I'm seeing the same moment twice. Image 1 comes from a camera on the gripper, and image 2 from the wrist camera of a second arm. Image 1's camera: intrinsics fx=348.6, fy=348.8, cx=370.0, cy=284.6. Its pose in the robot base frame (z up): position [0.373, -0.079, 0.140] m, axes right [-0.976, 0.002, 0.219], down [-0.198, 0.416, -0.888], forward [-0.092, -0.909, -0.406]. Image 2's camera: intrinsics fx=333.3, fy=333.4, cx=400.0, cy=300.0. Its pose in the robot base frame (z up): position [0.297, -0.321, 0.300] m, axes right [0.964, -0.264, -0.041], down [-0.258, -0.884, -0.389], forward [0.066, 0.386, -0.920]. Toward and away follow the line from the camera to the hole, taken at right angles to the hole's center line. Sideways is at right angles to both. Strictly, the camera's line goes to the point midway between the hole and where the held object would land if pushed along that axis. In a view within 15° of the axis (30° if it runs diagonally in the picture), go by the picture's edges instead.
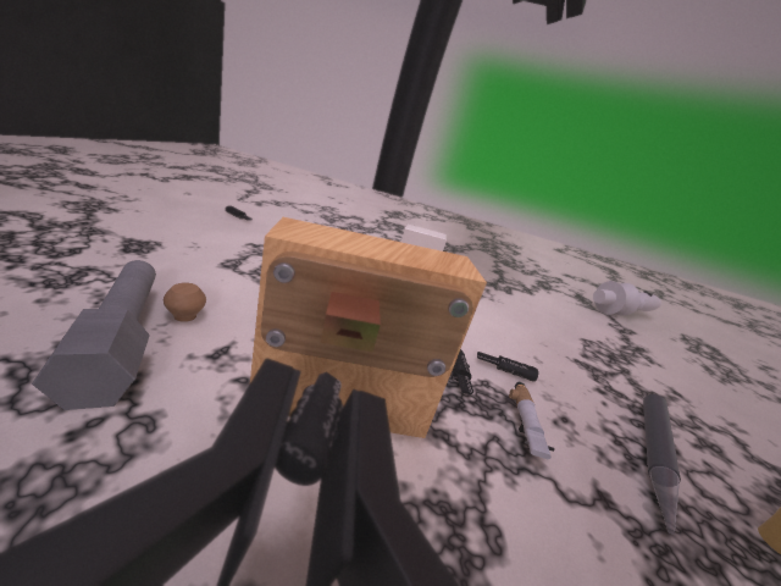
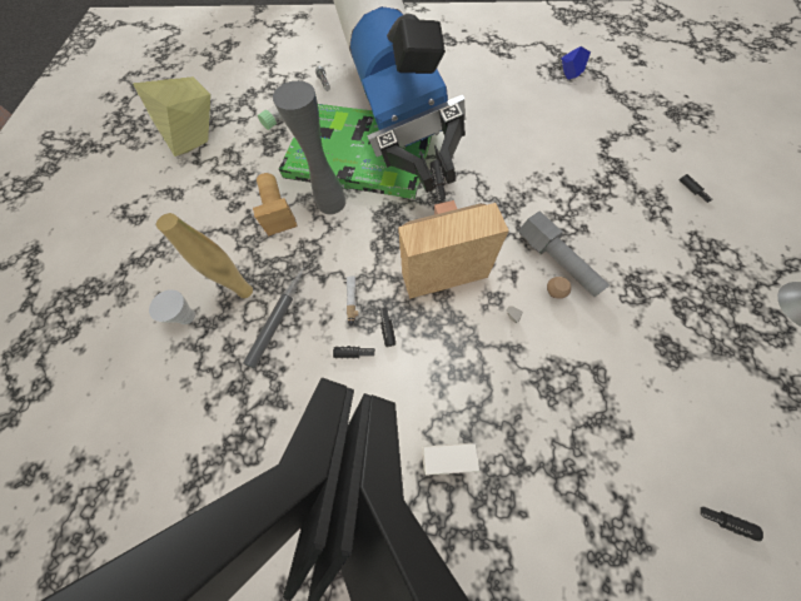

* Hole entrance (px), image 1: (350, 333)
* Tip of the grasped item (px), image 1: (332, 378)
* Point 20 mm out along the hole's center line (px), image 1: (345, 379)
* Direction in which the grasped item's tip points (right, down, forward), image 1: [0.06, -0.16, 0.98]
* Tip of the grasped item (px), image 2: (441, 200)
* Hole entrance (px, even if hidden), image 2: (443, 206)
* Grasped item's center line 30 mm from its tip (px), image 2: (435, 166)
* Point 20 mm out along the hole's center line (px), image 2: (436, 187)
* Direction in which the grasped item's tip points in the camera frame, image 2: [0.15, 0.98, -0.16]
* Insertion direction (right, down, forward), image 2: [0.26, 0.88, -0.39]
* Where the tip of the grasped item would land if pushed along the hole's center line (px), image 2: (446, 211)
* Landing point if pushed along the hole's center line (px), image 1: (336, 351)
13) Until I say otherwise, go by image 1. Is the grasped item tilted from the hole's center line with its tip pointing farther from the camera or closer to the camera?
Farther
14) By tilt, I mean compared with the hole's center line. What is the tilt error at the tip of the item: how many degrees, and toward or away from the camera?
15° away from the camera
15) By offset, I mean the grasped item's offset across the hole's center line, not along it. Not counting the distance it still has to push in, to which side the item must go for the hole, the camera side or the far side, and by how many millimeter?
To the camera side, 6.7 mm.
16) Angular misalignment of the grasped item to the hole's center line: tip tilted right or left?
Right
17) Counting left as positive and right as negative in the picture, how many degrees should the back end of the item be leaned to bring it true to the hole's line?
-6°
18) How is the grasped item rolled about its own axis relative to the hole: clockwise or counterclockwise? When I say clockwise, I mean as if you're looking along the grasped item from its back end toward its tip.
Clockwise
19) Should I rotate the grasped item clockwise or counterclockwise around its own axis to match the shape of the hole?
Counterclockwise
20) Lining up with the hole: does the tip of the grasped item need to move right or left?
Right
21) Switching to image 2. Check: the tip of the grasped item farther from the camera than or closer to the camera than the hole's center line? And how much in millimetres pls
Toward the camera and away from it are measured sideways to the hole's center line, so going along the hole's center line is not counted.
Farther, 7.5 mm
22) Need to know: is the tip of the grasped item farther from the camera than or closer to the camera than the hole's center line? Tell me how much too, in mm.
Farther, 7.5 mm
